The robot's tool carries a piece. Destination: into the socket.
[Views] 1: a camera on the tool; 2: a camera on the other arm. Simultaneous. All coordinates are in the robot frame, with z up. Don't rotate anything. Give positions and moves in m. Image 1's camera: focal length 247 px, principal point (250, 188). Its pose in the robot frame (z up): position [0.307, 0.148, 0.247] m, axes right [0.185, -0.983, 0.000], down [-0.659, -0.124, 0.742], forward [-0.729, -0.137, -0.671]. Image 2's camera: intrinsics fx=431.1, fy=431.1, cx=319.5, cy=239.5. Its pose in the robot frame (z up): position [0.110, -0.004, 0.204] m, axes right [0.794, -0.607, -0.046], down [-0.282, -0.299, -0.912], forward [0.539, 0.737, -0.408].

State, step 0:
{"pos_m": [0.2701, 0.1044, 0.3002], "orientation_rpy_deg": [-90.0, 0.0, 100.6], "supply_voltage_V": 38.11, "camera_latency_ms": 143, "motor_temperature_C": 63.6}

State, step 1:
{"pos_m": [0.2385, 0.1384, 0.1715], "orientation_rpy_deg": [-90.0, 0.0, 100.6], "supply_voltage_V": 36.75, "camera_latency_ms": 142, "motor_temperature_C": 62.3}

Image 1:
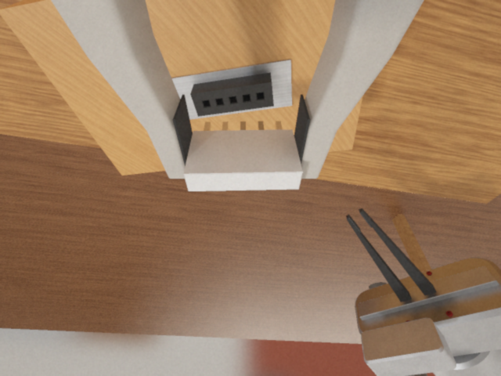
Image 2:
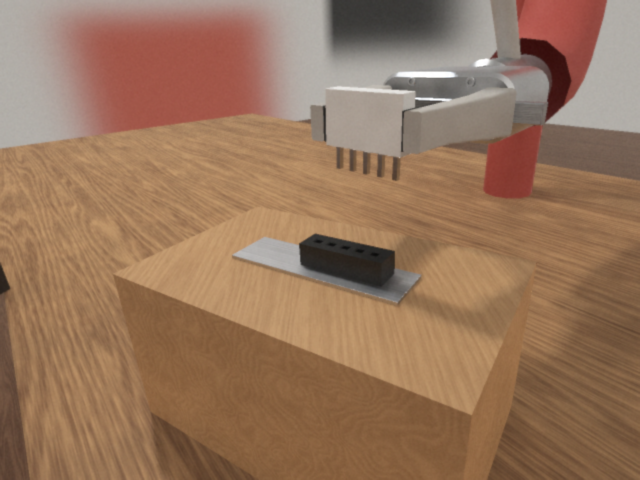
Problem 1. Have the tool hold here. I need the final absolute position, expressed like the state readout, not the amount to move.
[0.2385, 0.1384, 0.1715]
